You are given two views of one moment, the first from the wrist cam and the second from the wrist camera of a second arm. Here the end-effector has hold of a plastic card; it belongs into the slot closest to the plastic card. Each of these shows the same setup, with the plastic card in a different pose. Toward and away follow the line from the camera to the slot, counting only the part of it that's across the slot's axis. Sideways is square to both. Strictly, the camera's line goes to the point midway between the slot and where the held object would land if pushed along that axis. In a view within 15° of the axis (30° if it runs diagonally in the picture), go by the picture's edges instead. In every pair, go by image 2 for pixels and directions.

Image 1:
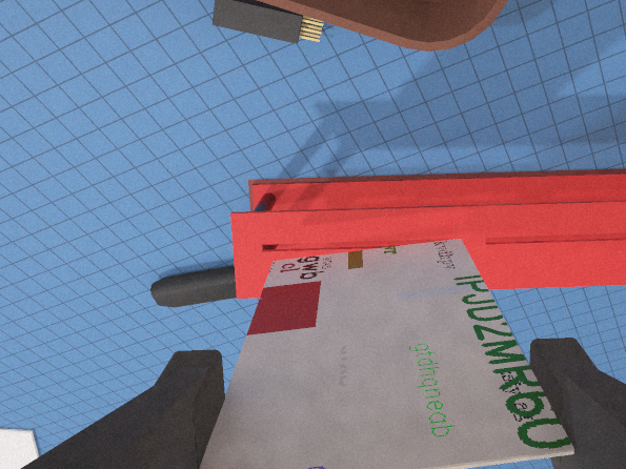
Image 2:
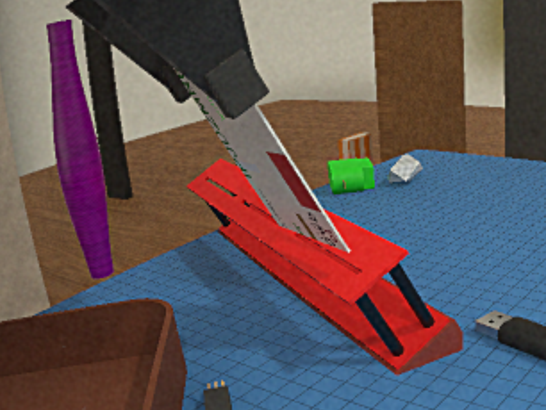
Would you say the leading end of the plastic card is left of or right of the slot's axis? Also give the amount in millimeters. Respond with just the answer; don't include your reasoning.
1 mm left

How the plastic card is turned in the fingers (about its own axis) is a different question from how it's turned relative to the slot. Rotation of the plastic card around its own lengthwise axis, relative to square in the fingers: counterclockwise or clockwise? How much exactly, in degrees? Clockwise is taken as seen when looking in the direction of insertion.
5° counterclockwise

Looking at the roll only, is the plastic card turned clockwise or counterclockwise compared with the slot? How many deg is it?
5° counterclockwise
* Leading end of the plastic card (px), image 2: (311, 237)

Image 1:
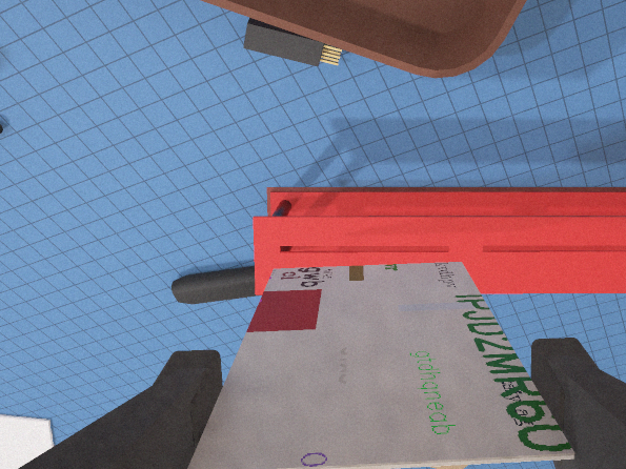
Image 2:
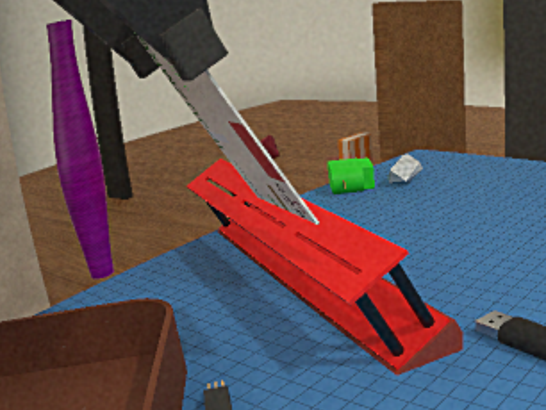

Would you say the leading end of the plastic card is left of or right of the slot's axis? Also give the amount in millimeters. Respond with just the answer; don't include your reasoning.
3 mm left

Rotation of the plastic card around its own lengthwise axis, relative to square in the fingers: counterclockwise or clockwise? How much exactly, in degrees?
0°

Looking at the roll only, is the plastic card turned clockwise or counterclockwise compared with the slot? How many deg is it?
2° counterclockwise
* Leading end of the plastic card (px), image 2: (285, 209)

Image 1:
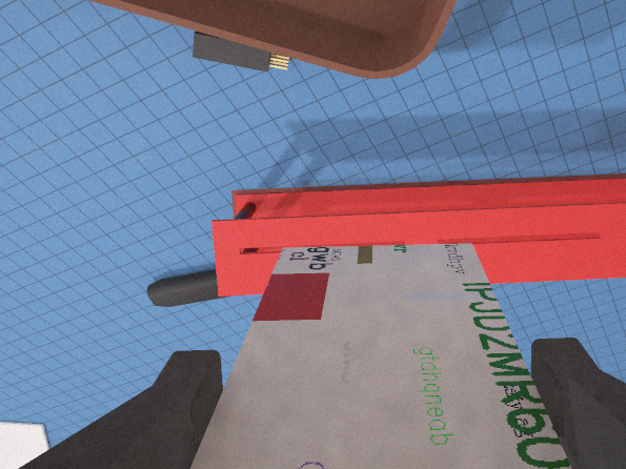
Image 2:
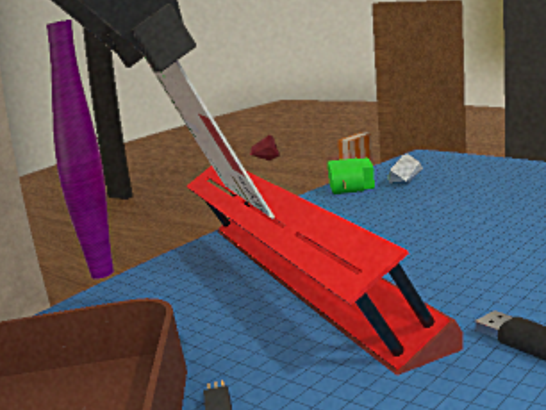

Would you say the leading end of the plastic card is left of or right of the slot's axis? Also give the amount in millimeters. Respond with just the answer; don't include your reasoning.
13 mm left

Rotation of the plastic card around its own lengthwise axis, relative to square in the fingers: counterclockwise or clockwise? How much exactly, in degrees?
0°

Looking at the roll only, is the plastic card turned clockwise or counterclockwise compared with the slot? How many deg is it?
1° clockwise
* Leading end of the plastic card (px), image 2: (247, 200)

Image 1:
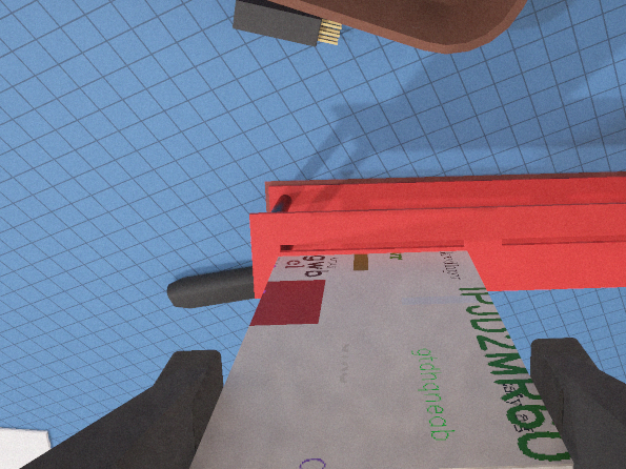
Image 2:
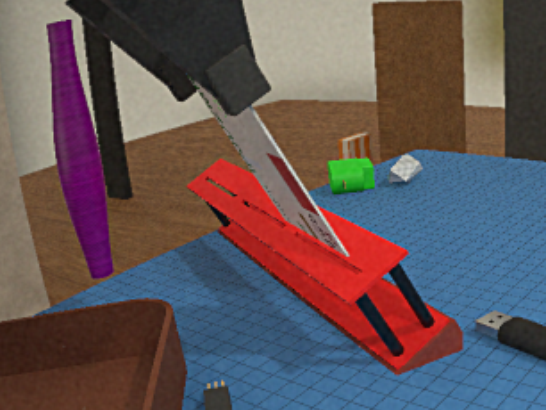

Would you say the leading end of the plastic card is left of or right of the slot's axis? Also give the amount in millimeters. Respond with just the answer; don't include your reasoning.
0 mm

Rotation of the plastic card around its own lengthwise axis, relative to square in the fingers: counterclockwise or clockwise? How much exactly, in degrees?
0°

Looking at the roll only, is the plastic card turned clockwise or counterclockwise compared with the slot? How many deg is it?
0°
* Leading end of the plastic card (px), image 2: (314, 236)

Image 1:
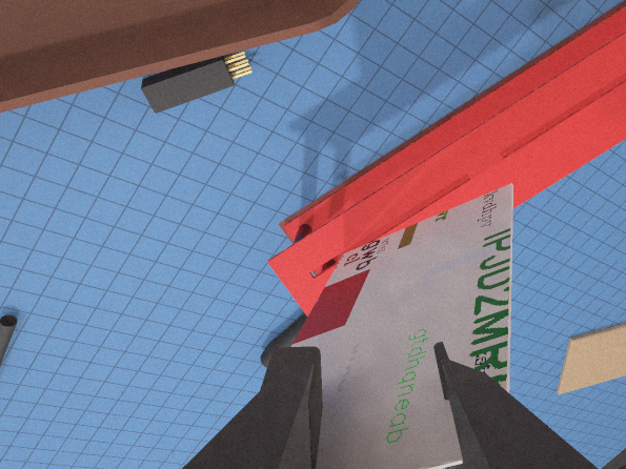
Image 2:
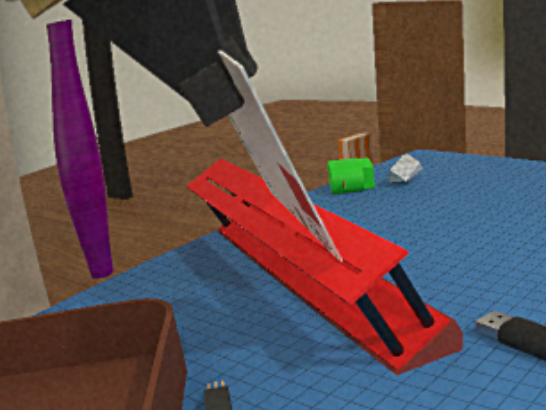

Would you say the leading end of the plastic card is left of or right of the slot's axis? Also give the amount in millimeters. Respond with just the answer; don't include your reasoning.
1 mm left

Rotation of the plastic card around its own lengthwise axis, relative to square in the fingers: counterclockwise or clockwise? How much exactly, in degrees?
29° counterclockwise

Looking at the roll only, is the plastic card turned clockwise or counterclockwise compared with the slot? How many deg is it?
4° clockwise
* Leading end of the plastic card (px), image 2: (304, 224)

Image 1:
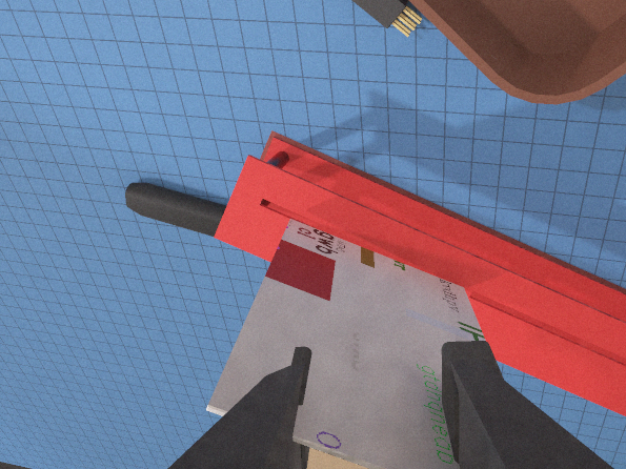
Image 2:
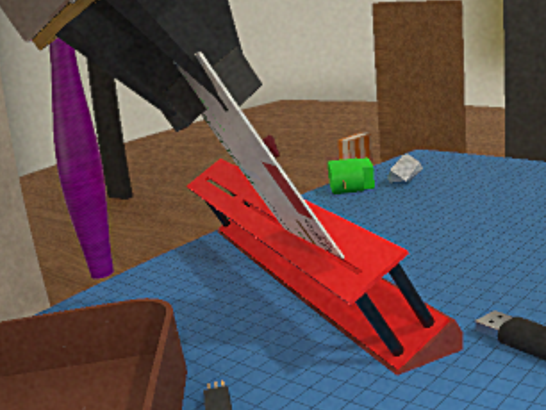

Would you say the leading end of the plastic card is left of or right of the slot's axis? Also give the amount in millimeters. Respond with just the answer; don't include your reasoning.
2 mm left

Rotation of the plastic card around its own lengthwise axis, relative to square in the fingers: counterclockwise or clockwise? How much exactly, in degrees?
24° clockwise

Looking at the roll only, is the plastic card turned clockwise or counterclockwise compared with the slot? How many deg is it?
1° counterclockwise
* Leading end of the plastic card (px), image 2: (312, 242)
